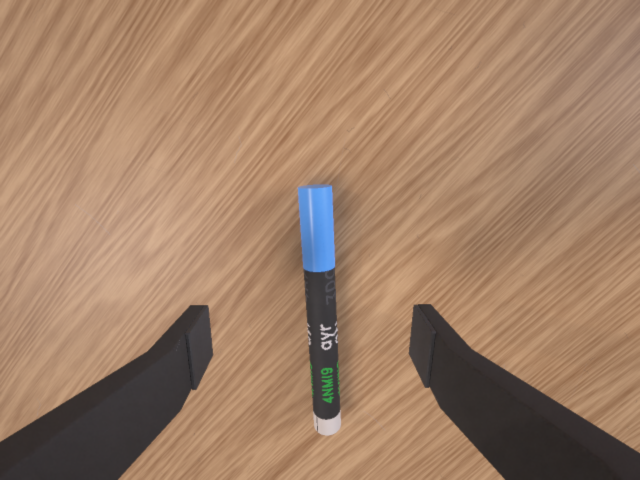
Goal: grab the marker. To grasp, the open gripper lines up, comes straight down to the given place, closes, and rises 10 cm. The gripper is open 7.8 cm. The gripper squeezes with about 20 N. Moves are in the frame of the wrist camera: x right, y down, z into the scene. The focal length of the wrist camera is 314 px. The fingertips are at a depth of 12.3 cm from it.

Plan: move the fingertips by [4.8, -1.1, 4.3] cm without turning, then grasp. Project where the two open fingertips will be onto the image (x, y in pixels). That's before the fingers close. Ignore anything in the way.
[330, 284] and [476, 284]

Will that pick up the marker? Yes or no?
No

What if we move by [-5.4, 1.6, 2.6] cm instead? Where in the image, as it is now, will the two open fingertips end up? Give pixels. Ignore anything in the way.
[114, 348] and [280, 347]

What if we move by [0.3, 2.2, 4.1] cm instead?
[243, 349] and [392, 348]

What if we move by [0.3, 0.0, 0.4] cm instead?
[222, 327] and [415, 326]
